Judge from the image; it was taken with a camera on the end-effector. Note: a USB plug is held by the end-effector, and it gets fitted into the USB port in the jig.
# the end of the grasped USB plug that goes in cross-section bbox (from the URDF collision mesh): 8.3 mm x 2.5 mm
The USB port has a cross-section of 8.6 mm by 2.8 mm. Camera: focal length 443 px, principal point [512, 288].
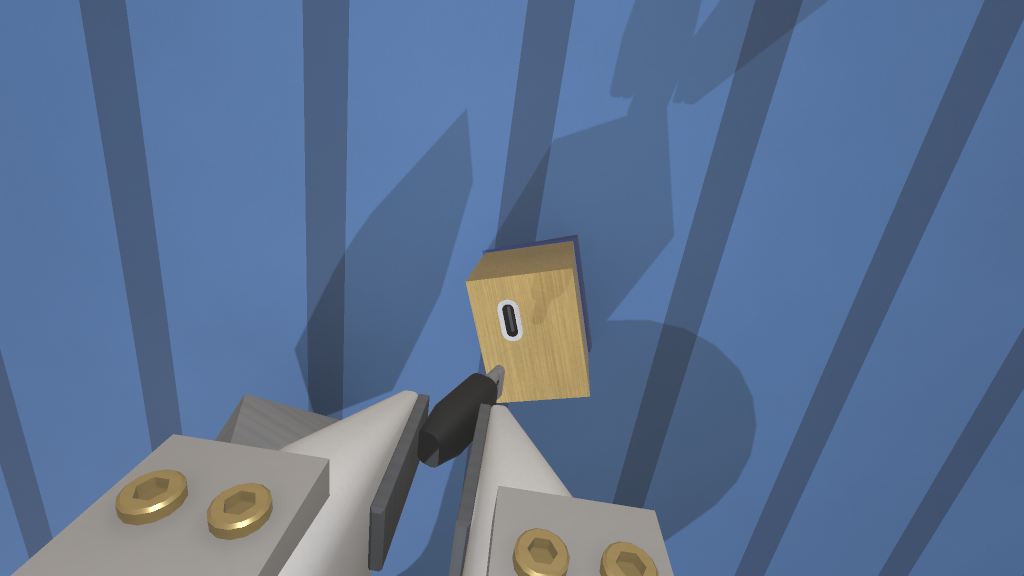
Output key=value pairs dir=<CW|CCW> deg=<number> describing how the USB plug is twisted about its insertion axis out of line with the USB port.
dir=CW deg=17
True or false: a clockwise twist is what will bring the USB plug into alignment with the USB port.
False
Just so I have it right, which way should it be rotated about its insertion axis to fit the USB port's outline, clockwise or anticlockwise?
Anticlockwise
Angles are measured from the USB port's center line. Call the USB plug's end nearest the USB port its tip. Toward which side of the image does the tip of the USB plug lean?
Right
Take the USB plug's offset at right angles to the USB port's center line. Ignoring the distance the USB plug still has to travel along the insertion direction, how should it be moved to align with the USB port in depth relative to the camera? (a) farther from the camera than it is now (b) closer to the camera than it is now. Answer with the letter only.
b
